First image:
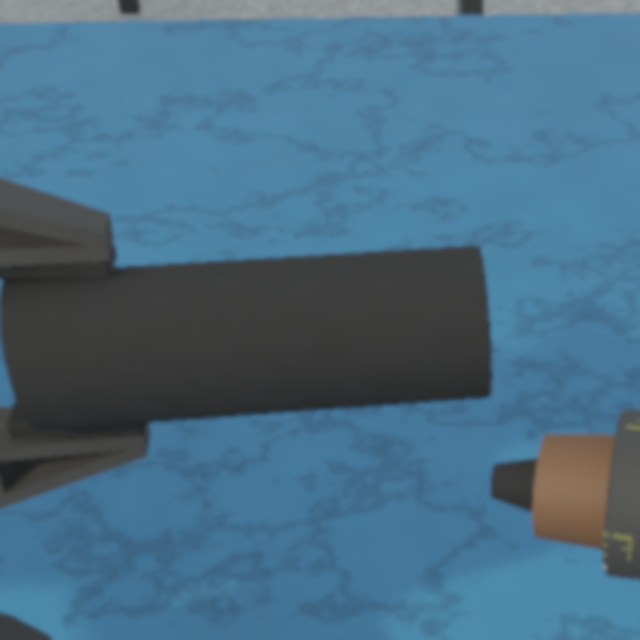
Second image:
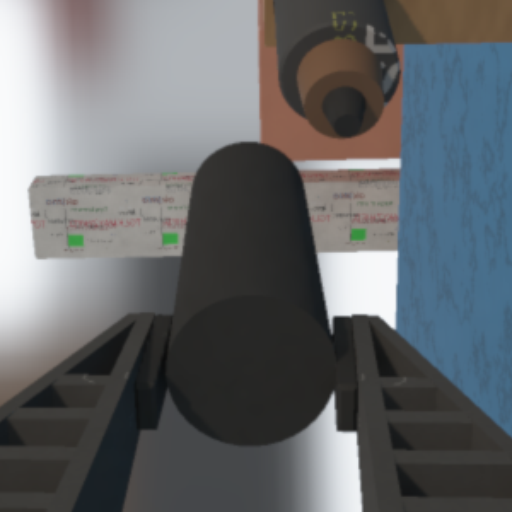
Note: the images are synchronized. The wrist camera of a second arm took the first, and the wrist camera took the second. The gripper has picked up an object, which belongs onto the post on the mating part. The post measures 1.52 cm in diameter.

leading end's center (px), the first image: (484, 322)
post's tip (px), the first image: (493, 481)
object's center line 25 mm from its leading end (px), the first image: (290, 335)
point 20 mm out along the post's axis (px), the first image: (347, 466)
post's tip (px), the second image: (347, 126)
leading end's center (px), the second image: (248, 195)
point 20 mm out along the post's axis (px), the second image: (358, 200)
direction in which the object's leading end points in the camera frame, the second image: [-0.03, -0.30, 0.95]
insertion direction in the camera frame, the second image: [-0.02, -0.57, 0.82]
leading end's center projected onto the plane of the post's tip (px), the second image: (248, 184)
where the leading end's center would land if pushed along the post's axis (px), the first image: (507, 324)
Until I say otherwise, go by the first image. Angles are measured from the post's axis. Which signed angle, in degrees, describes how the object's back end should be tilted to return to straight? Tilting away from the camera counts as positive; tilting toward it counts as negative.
+14°
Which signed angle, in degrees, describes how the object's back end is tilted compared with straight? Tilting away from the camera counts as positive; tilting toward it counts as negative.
-14°
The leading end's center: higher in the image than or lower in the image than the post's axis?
higher
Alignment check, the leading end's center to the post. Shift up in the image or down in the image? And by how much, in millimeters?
20.1 mm down
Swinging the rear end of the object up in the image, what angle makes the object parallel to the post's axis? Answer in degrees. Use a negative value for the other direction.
9
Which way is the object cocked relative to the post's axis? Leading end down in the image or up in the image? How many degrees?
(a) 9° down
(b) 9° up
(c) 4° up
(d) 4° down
b
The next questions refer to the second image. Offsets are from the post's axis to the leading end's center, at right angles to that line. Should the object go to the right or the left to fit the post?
It should go to the right.
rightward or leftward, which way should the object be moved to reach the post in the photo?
rightward
